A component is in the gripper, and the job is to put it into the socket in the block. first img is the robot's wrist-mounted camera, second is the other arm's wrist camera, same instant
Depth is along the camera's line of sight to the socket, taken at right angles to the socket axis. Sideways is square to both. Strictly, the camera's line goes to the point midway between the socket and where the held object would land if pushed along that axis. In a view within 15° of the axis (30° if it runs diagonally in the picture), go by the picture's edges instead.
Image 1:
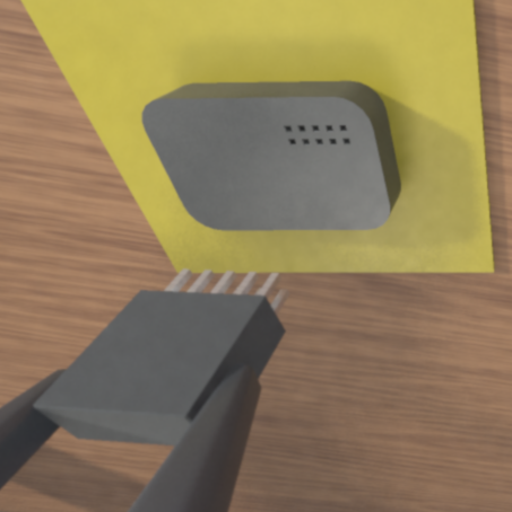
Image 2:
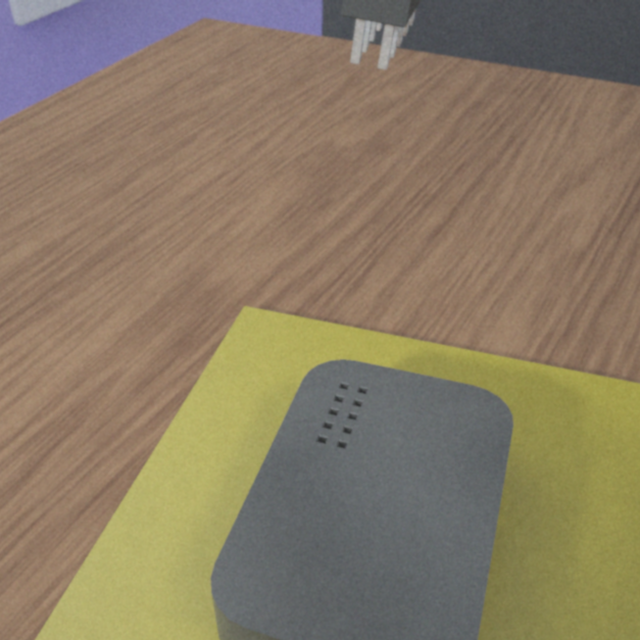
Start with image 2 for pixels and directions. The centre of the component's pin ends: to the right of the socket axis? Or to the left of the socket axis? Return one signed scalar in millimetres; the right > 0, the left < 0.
3.0
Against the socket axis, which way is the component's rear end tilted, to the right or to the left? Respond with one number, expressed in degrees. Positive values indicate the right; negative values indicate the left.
5
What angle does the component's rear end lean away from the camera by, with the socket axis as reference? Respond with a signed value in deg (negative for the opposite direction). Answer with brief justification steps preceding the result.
If it were straight, the component would be seen about 72° from end-on
It's seen about 67° from end-on
Its rear end leans 72 - 67 = 5° nearer to the camera, so its tip points further from the camera
So: -5
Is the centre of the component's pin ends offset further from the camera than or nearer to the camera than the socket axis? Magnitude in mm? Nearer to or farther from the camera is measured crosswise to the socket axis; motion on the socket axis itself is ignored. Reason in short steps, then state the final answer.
Image 2: tip at [383, 41], socket at [343, 413]
Image 1: tip at [237, 281], socket at [317, 135]
Let g be the gap along the axis, d the offset away from image 2's camera, and s the offset to the right in image 2
s ≈ 3.0 mm
In image 2 it looks 70.4 mm out along the axis: 0.7 g + 0.72 d - 0.01 s = 70.4
In image 1 it looks 35.8 mm out along the axis: 0.53 g - 0.76 d + 0.37 s = 35.8
Solving: g = 85.9 mm, d = 14.3 mm
So: further, 14.3 mm
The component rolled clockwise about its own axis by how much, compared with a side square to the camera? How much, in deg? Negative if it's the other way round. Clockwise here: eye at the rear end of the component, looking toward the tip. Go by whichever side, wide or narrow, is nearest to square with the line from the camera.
10
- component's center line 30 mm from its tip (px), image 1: [146, 403]
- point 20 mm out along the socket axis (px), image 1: [295, 158]
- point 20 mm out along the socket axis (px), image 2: [346, 355]
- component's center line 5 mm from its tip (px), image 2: [387, 13]
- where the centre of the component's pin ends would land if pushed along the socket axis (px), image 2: [357, 376]
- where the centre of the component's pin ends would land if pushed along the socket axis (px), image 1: [357, 134]
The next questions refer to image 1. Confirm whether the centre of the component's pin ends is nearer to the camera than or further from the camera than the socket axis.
nearer
